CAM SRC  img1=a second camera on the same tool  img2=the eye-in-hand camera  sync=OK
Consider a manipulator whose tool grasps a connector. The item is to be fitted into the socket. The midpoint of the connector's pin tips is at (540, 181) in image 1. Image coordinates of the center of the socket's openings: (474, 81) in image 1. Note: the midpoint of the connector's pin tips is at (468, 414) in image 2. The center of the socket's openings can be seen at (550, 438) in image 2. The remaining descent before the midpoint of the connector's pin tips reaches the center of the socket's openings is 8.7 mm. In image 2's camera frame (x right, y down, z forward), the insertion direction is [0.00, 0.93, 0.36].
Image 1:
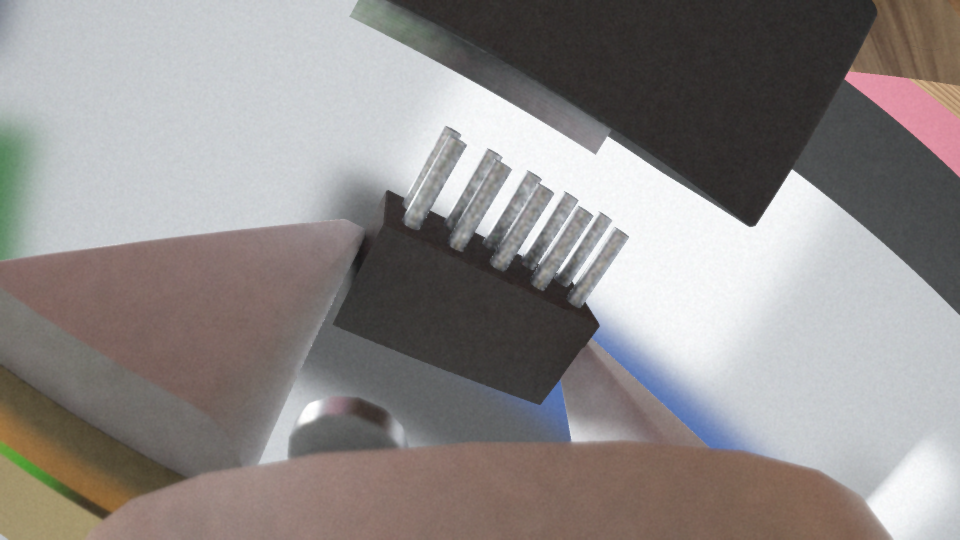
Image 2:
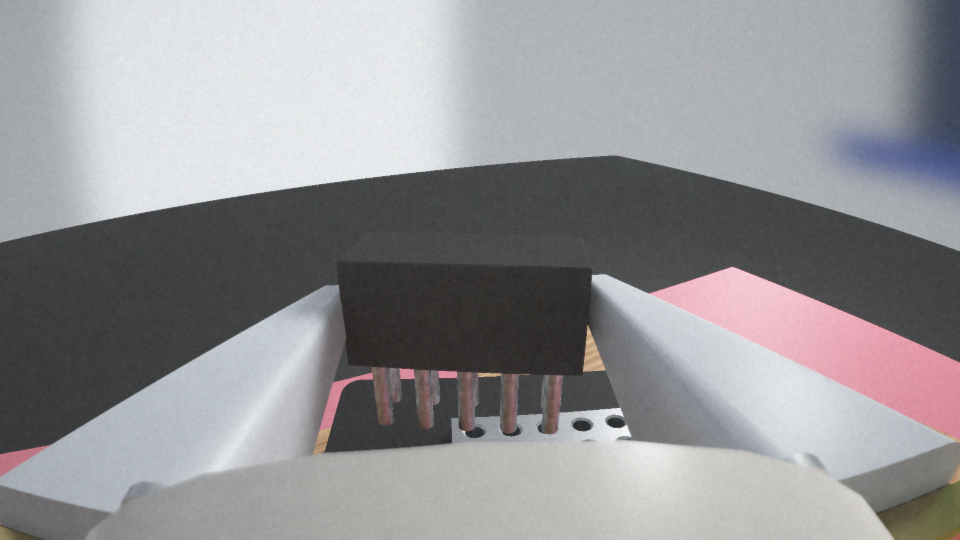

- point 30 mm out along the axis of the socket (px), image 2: (560, 312)

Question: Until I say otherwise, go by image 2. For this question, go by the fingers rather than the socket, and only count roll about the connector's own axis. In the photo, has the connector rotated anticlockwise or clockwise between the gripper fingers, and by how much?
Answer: It has rotated 7° clockwise between the fingers.

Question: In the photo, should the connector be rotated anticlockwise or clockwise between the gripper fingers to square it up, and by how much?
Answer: It should be rotated 7° anticlockwise between the fingers.
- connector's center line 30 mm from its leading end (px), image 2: (466, 274)
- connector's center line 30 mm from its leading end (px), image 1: (451, 322)
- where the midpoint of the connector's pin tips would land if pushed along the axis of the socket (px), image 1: (567, 136)

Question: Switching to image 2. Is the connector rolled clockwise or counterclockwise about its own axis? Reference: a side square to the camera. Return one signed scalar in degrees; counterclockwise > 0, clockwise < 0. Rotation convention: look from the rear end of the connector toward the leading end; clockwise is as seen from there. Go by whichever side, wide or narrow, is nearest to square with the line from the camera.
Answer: -6
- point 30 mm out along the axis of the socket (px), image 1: (388, 235)

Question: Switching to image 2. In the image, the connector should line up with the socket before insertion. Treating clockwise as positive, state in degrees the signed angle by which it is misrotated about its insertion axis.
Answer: +8°

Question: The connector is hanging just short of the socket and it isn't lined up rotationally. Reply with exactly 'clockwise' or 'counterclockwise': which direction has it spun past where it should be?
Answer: clockwise

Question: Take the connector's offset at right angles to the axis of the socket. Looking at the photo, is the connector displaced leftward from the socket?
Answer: Yes

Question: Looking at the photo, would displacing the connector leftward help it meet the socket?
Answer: No

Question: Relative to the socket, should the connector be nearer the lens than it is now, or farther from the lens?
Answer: Farther

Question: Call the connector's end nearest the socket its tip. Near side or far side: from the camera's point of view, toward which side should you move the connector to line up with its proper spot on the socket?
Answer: Far side
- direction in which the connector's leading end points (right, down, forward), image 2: [0.00, 0.93, 0.36]
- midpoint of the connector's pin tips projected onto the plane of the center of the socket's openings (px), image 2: (469, 447)
